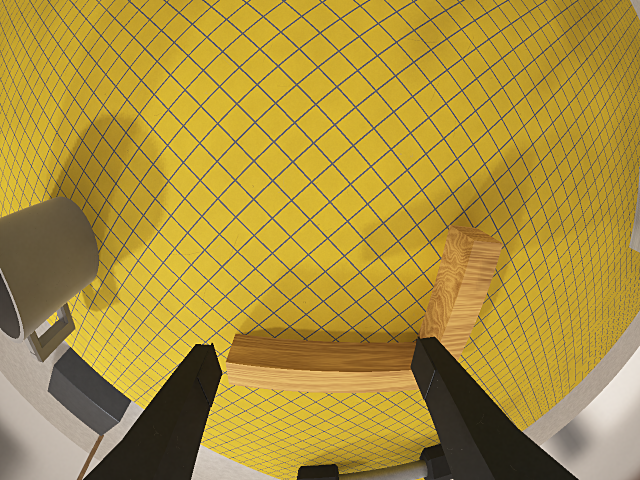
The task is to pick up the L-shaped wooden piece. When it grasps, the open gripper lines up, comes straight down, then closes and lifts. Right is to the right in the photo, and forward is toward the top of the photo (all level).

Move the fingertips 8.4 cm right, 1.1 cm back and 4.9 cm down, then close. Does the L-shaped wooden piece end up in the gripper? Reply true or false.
true

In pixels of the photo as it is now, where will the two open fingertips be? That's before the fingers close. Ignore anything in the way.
(393, 311) and (500, 298)

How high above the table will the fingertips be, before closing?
1.5 cm
